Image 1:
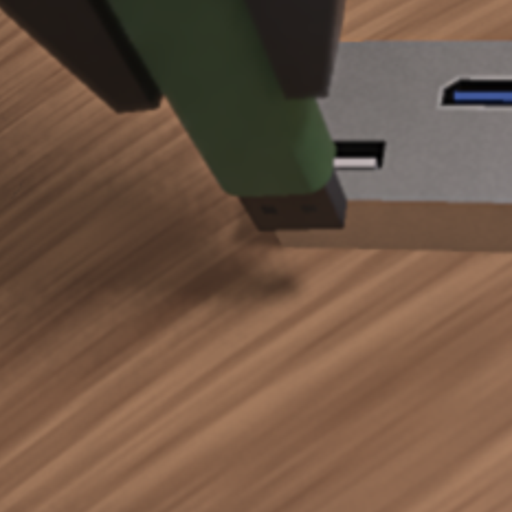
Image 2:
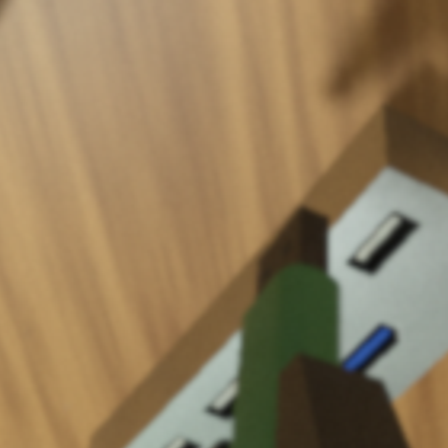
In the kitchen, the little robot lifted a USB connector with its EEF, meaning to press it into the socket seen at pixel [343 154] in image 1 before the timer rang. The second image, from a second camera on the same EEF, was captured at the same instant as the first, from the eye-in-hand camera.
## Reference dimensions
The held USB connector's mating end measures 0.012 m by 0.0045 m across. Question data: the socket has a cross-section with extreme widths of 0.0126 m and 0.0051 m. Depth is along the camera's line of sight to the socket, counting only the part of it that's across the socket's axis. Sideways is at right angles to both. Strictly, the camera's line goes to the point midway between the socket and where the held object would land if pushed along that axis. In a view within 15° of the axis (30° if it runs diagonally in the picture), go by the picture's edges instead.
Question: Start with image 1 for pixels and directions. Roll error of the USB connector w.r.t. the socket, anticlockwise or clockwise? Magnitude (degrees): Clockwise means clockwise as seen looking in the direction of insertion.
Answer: anticlockwise, 2.6 degrees

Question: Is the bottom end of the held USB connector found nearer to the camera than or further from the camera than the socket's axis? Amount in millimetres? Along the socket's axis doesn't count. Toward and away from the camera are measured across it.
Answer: nearer, 12.7 mm

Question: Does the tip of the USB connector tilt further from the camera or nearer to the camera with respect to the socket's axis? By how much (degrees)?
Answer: 0.0 degrees
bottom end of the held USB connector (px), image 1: x=302, y=216
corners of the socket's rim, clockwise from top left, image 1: x=306, y=140, x=386, y=140, x=382, y=169, x=299, y=169
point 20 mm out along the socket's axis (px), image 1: x=310, y=70
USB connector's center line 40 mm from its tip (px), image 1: x=201, y=13
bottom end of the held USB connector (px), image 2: x=293, y=238
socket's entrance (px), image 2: x=382, y=244
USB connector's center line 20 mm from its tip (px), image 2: x=288, y=349
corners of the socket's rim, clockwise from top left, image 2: x=393, y=209, x=423, y=223, x=372, y=277, x=343, y=264
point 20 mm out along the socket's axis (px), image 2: x=387, y=346
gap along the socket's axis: 8.7 mm
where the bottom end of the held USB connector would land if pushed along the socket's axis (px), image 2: x=295, y=196
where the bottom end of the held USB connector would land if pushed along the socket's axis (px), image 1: x=318, y=246
